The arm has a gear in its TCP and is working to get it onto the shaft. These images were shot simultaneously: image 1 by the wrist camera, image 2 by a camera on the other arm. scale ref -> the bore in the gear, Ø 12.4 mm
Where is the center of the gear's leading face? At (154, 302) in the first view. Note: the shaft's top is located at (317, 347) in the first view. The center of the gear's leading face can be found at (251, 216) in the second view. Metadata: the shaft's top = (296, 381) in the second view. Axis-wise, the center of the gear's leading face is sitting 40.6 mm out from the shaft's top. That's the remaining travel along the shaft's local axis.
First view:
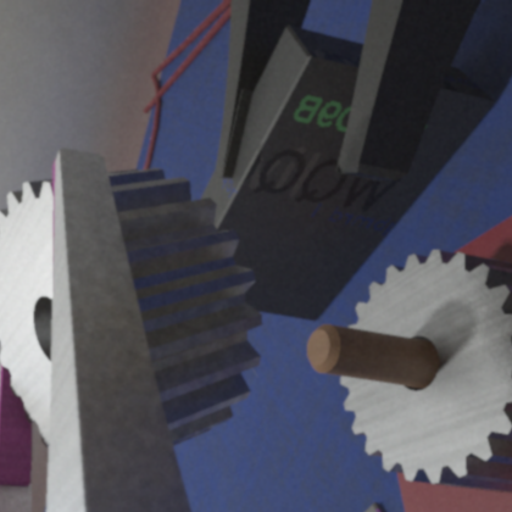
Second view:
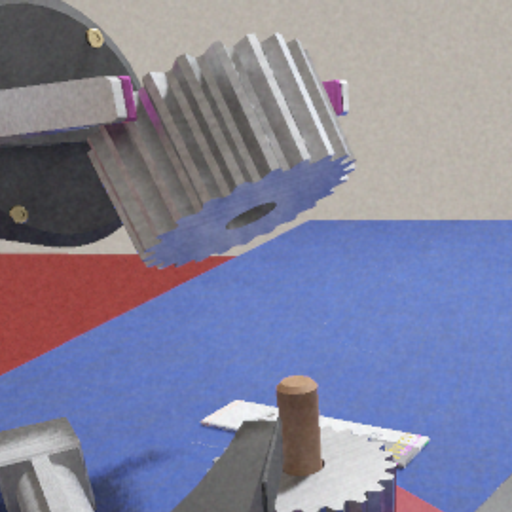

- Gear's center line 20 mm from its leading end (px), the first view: (66, 326)
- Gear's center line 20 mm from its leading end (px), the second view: (209, 127)
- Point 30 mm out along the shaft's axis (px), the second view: (287, 260)
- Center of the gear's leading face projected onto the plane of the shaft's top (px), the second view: (267, 388)
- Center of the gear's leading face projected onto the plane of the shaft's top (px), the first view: (342, 334)
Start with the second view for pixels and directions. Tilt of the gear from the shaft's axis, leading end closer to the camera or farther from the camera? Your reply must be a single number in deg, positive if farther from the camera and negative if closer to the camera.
-20
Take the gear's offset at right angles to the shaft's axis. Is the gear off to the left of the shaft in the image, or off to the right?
It's off to the left.
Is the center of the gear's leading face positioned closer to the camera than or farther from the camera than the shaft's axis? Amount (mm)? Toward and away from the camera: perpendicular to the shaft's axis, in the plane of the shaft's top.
Closer, 4.0 mm
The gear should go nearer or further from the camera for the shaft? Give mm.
Further, 4.0 mm.
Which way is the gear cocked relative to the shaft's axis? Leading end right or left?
Right
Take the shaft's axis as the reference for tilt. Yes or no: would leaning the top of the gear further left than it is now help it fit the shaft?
no
